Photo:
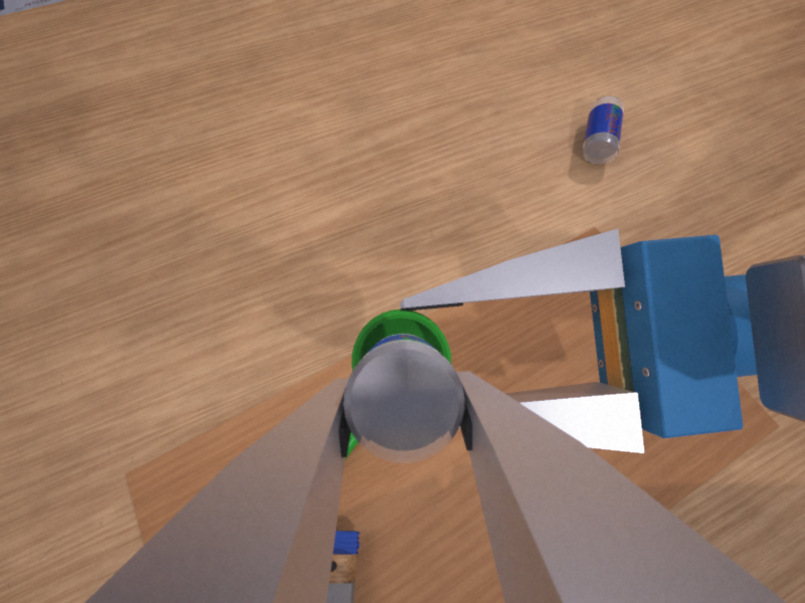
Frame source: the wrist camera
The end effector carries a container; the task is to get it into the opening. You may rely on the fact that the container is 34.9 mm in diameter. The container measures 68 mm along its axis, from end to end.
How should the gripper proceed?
It's lined up and straight, so push it straight in.
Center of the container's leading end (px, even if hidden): [402, 372]
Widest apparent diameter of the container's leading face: 70 px
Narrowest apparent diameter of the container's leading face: 69 px
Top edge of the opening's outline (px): [401, 318]
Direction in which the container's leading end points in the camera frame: [-0.01, 0.04, 1.00]
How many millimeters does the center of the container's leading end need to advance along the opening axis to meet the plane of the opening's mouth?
Unclear from nearly end-on: about 10 to 33 mm. A side view would settle it.
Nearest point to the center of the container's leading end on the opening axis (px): [402, 367]
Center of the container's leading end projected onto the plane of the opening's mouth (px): [401, 365]
